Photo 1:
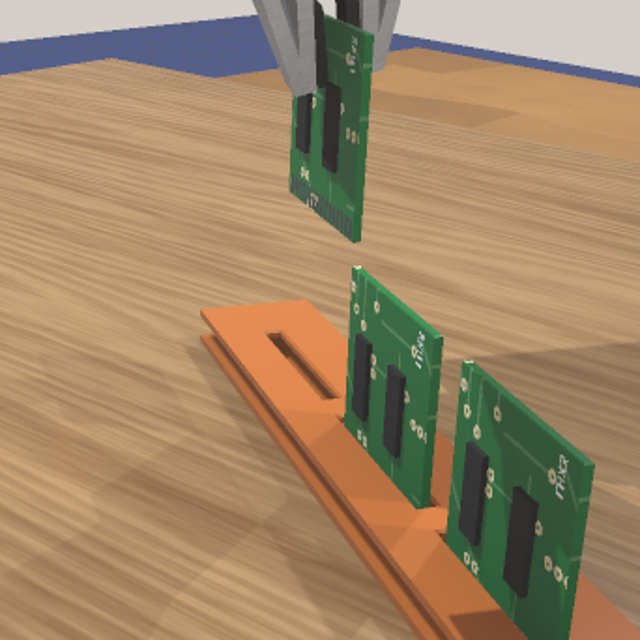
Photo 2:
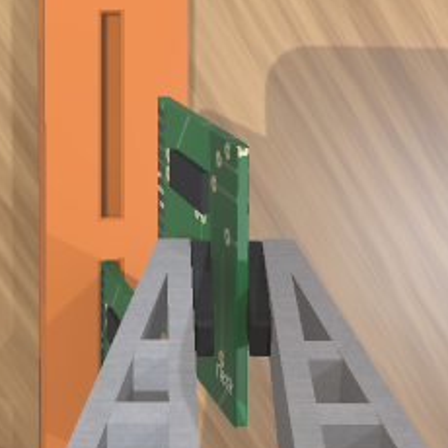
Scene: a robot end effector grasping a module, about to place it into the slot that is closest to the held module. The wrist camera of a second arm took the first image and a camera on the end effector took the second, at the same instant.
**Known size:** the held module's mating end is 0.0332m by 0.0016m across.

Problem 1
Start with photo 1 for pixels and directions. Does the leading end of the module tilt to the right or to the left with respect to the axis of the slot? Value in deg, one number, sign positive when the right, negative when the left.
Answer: -1

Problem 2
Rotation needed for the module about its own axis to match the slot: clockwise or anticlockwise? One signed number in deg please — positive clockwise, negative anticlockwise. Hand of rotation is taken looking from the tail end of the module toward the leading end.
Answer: 0

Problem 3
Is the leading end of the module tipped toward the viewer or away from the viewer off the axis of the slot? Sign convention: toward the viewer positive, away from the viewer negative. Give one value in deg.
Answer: 0

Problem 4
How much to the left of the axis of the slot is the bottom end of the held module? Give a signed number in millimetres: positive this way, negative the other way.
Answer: -3.2

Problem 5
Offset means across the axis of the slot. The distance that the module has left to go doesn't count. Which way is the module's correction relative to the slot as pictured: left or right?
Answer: Left

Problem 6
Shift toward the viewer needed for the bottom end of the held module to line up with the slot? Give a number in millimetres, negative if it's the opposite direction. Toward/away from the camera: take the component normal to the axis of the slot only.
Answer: -7.2

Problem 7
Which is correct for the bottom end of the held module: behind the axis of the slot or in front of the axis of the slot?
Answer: in front
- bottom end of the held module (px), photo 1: (322, 215)
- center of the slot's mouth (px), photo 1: (300, 362)
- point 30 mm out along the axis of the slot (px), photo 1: (305, 215)
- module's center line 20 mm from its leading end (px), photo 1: (328, 105)
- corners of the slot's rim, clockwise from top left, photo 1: (265, 331), (280, 330), (340, 396), (323, 399)
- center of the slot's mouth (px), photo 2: (111, 116)
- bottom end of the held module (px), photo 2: (162, 210)
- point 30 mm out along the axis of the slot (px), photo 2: (155, 153)
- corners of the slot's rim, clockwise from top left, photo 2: (101, 13), (121, 12), (121, 217), (101, 218)
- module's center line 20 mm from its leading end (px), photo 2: (204, 251)
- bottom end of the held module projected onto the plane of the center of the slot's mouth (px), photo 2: (114, 161)
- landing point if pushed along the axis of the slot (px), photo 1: (316, 377)
